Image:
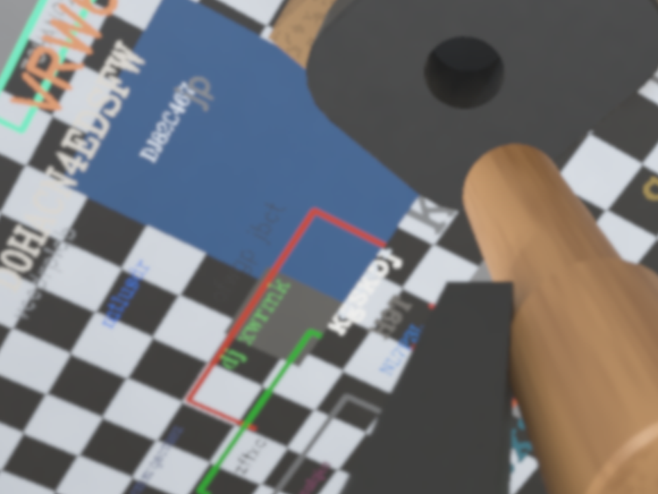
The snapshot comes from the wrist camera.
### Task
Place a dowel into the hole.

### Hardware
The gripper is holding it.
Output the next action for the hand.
Swing the dowel's back end 10° to the left and 14° further from the camera, pivoting on its tip. Move the dowel 8 mm to the left and 1 mm further from the camera. Then slide it straight in.
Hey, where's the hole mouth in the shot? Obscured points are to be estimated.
[464, 73]
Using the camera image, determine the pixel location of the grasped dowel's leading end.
[512, 192]
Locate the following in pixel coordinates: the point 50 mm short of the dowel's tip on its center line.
[630, 408]
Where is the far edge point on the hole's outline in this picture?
[462, 108]
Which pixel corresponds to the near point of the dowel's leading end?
[513, 144]
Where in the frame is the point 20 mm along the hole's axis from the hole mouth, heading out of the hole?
[458, 133]
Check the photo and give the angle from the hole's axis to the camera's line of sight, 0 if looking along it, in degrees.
26°
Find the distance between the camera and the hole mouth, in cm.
15.8 cm
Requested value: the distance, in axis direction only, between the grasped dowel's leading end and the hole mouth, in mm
36 mm
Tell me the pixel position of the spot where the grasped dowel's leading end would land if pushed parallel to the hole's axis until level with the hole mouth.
[512, 70]
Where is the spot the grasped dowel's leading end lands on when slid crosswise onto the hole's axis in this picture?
[451, 196]
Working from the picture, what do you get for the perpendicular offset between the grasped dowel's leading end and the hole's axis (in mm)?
8 mm
